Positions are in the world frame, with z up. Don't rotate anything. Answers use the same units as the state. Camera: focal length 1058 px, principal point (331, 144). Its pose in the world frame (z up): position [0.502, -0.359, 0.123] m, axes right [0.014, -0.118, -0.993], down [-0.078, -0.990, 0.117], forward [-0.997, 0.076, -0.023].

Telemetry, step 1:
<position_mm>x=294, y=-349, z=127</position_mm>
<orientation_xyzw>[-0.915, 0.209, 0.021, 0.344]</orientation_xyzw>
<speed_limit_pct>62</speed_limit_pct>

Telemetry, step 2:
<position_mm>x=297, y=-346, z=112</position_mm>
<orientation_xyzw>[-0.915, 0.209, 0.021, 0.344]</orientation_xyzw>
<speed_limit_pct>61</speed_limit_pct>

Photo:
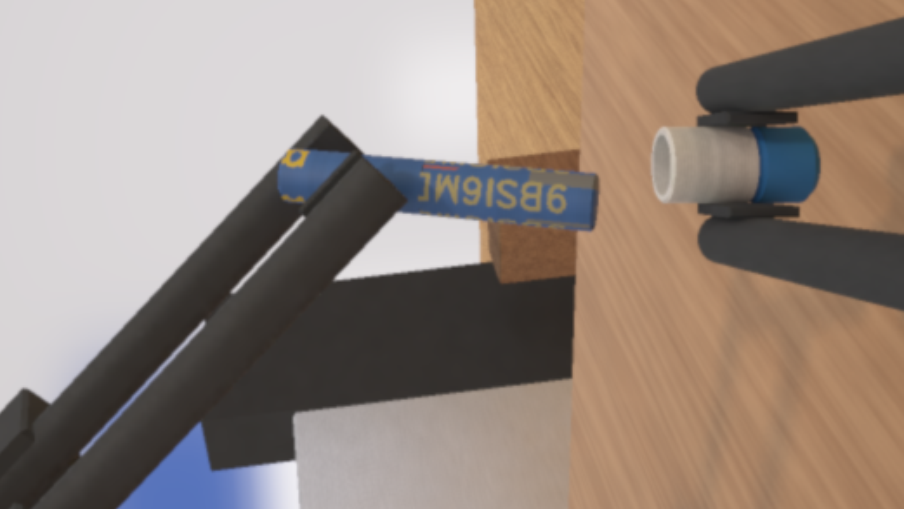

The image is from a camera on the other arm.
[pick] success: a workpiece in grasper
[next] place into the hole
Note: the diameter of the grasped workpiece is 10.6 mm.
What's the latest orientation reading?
[-0.915, 0.209, 0.021, 0.344]
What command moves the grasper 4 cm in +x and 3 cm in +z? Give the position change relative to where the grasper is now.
x=40, y=0, z=30
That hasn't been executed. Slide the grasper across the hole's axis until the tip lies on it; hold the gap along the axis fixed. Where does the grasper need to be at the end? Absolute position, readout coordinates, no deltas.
x=302, y=-340, z=111
